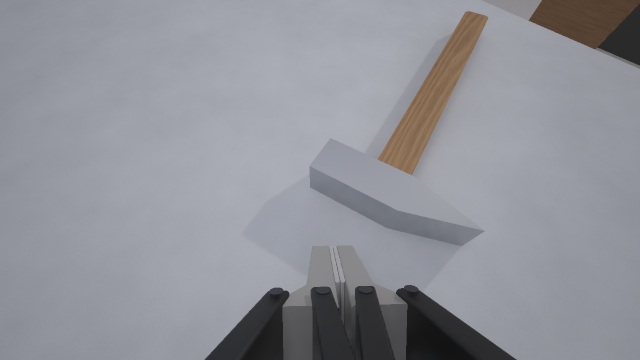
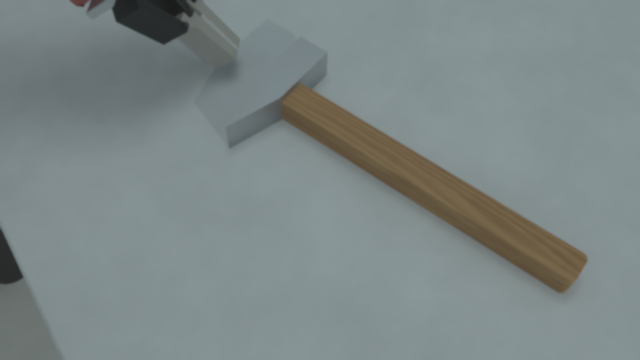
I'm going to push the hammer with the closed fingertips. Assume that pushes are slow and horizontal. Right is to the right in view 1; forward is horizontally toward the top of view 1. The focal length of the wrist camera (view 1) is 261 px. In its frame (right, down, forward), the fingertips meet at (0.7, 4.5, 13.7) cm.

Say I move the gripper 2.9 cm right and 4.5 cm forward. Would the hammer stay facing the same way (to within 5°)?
Yes.

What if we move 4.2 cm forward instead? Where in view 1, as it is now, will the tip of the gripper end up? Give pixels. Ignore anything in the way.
(330, 194)
